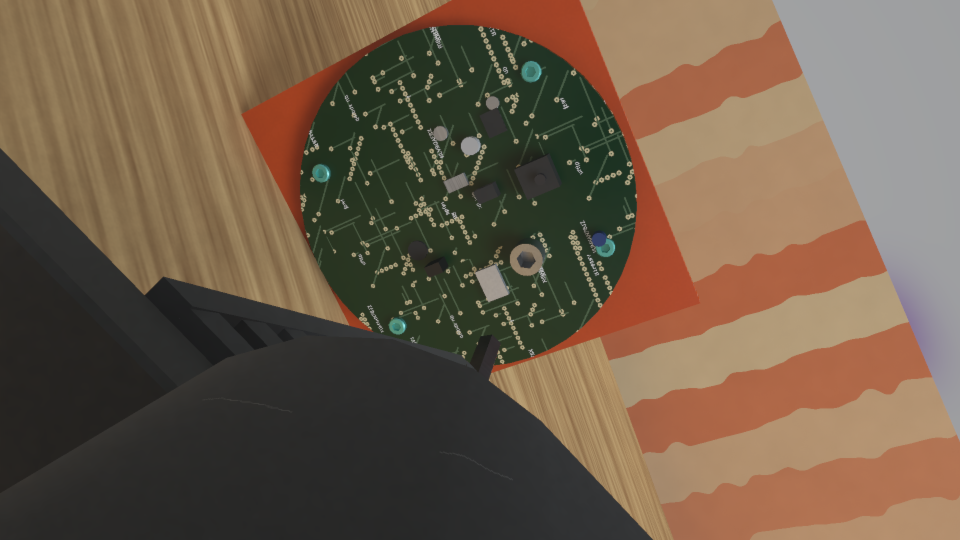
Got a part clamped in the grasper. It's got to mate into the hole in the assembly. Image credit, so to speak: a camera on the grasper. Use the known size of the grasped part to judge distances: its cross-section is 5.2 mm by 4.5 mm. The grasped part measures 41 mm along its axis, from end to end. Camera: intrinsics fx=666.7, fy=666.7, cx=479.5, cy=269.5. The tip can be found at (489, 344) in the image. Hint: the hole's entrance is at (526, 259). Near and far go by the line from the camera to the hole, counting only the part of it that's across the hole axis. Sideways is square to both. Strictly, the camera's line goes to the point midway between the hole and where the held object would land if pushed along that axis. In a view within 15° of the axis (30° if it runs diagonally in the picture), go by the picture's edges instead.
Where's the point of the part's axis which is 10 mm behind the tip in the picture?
(480, 368)
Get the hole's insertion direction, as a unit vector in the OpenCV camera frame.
[0.22, -0.29, 0.93]
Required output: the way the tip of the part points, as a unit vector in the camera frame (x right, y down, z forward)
[0.19, -0.39, 0.90]
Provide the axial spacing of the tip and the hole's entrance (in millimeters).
67 mm
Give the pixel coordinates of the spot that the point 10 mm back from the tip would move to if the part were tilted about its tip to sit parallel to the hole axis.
(479, 364)
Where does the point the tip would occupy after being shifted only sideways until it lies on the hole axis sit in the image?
(478, 347)
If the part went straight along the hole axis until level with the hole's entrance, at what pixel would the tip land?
(533, 257)
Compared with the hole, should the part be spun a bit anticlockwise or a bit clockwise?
clockwise
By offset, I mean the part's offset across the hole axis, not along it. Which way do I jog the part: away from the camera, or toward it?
away
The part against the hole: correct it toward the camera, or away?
away
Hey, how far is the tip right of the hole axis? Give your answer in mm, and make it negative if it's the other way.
+2
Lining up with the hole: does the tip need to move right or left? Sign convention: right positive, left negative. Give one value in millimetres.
-2
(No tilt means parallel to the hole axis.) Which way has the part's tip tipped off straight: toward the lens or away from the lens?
Toward the lens, by 4.4°.
